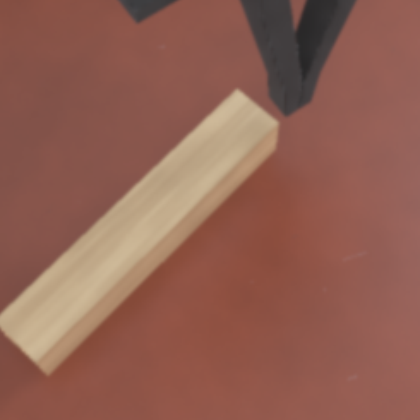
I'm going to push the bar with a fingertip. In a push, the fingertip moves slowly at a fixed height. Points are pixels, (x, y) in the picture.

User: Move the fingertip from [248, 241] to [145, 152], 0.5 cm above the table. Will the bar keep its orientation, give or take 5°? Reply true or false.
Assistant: false
